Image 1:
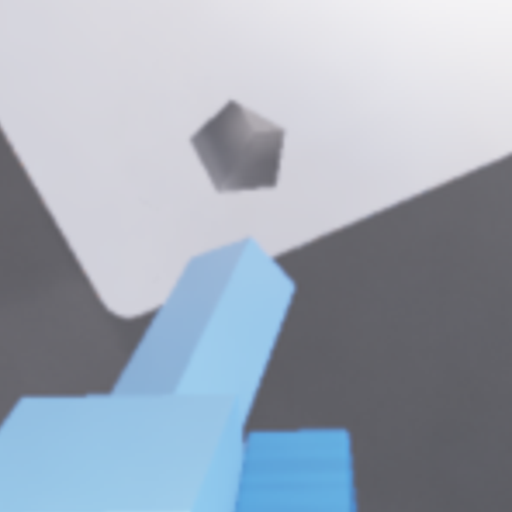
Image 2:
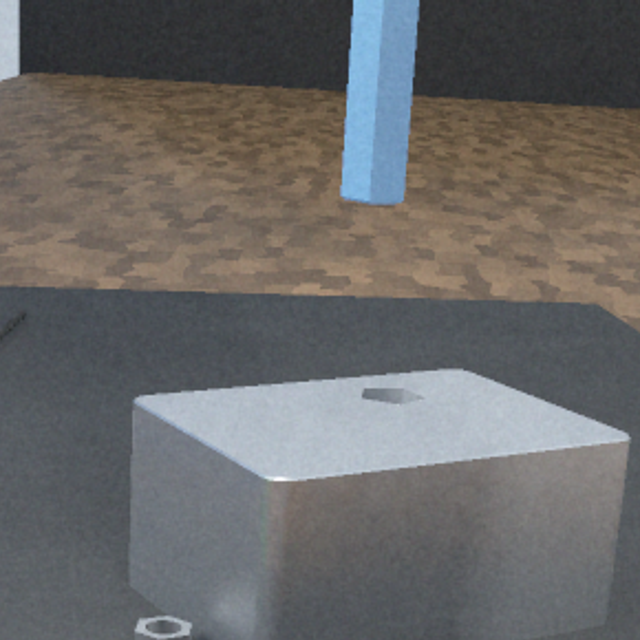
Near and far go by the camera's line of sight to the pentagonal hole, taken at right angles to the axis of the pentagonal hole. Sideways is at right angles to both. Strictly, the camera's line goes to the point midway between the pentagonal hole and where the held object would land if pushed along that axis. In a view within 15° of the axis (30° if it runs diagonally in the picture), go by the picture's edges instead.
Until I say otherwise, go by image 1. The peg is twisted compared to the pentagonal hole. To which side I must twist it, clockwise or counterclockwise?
Counterclockwise
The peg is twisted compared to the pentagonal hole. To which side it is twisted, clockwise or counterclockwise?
Clockwise
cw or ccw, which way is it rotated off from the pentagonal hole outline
cw
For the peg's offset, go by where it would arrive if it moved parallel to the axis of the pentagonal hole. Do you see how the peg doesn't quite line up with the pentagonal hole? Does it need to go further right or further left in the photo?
It needs to go further left.
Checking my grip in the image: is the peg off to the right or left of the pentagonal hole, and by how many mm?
Right, 7.9 mm
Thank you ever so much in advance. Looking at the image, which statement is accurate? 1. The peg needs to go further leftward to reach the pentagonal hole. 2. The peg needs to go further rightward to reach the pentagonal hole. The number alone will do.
1
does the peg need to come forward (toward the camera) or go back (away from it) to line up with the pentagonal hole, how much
forward, 2.8 mm
